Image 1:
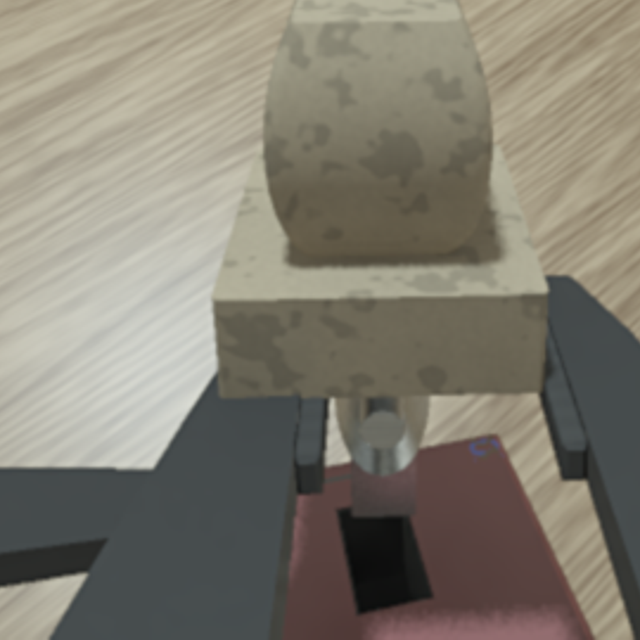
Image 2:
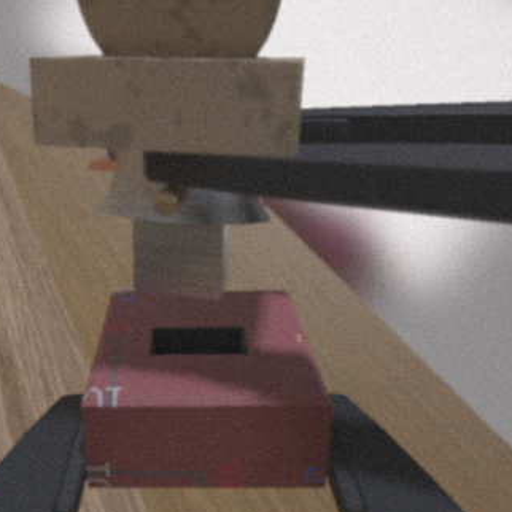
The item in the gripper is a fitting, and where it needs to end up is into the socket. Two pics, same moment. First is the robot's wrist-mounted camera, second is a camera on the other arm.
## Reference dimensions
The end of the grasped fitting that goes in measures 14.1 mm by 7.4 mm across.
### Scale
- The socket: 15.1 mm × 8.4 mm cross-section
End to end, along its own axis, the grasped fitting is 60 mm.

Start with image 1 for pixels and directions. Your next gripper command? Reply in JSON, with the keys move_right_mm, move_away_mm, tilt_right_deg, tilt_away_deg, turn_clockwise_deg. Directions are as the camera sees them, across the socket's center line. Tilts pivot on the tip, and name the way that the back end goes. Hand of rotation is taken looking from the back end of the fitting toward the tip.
{"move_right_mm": -0.8, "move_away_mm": -2.9, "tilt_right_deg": -2, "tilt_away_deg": 1, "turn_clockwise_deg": -11}
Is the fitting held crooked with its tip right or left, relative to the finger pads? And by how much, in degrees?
2° left
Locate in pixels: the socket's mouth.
[381, 550]
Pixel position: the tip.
[383, 472]
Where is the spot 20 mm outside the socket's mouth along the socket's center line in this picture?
[373, 414]
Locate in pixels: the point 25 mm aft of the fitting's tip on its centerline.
[380, 295]
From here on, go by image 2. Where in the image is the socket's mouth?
[198, 340]
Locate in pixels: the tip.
[181, 287]
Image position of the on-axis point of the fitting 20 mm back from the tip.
[183, 167]
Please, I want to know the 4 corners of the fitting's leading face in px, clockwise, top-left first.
[147, 276], [224, 283], [218, 300], [136, 292]
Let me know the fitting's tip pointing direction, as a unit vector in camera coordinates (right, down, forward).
[-0.01, 0.95, 0.31]
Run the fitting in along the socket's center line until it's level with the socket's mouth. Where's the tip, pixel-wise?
[181, 336]
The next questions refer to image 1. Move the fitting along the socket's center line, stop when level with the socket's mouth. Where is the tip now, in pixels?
[386, 531]
